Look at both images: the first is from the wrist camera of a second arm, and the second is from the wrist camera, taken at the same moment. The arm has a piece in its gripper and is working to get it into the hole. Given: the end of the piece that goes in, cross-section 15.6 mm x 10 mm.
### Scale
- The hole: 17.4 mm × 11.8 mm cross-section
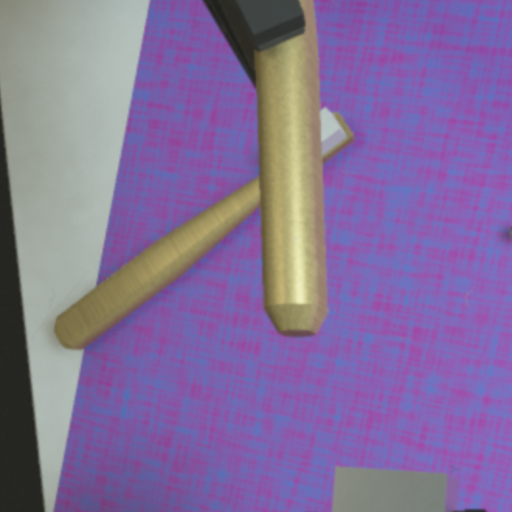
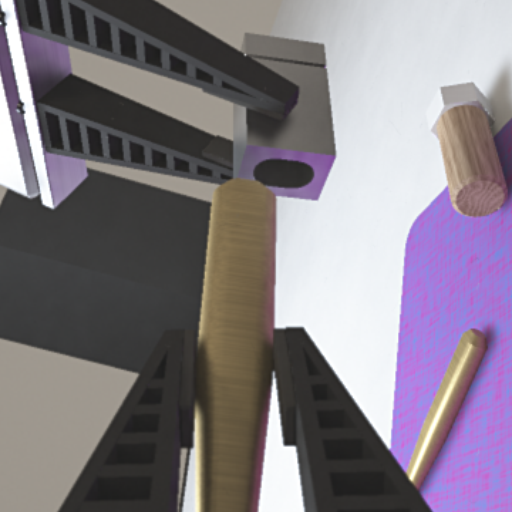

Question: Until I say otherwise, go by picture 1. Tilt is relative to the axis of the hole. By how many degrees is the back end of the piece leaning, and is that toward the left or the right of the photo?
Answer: 6°, toward the left.
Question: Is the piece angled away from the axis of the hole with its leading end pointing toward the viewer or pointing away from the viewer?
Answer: away
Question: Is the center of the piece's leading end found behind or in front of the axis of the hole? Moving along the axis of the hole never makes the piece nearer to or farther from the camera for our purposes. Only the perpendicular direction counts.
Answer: in front
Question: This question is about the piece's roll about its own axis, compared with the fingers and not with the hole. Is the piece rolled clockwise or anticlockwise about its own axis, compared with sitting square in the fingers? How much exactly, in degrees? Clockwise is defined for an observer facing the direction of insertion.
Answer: clockwise, 10°
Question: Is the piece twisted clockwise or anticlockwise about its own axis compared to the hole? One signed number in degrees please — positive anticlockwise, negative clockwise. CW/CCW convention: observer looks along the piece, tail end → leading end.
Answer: 1
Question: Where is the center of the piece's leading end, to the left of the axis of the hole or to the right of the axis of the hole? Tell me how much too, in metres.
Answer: left, 0.0205 m
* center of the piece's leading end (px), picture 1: (297, 333)
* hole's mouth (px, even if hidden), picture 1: (400, 473)
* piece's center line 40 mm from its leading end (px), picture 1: (289, 111)
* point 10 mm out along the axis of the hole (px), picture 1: (404, 419)
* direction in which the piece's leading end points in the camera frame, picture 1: [0.04, 1.00, -0.07]
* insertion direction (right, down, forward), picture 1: [-0.07, 0.99, -0.12]
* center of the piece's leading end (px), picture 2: (245, 188)
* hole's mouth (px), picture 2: (283, 173)
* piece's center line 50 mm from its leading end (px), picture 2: (235, 357)
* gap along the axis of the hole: 0.0227 m
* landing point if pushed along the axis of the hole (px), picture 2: (244, 122)
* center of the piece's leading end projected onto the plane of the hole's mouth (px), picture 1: (286, 462)
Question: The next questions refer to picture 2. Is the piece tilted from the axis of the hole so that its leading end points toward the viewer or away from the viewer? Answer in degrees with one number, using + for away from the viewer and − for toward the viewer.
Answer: 6
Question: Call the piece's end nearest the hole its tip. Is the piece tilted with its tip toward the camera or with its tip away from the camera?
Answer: It's tilted 6° with its tip away from the camera.
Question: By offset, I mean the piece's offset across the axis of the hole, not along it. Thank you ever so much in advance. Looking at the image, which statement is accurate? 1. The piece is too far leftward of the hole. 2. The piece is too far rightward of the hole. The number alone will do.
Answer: 1
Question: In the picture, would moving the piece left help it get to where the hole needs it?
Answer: No
